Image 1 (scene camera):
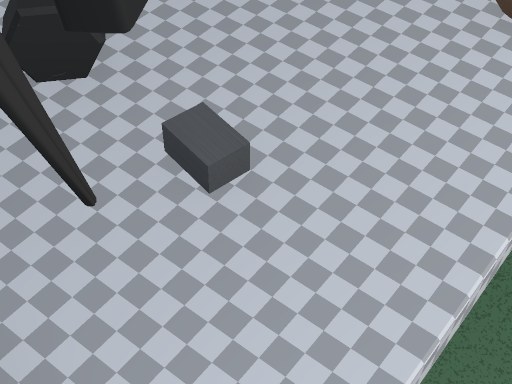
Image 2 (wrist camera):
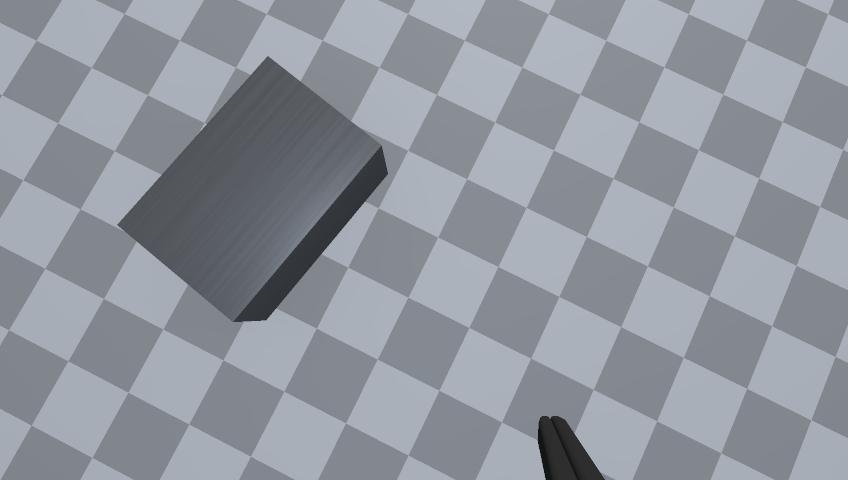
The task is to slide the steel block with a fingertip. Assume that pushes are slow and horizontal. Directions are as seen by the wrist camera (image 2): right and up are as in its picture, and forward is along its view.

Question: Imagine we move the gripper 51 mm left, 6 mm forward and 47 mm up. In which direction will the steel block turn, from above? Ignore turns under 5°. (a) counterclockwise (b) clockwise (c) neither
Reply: a

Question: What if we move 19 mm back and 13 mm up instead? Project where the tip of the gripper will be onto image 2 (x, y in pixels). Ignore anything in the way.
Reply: [578, 380]

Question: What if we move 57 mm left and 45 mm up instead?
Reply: [234, 178]
